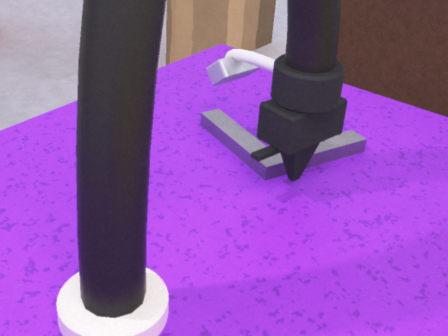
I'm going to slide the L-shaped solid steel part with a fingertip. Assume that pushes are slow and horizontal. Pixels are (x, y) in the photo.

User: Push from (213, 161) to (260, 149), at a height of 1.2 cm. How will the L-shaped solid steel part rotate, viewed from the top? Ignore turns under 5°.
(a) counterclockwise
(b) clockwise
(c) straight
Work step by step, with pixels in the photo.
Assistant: In the photo, it goes mostly right.
The center of mass is at (276, 146).
The push's line passes through the center of mass.
Pushing right, through the center of mass, slides it with almost no turn.
Answer: c
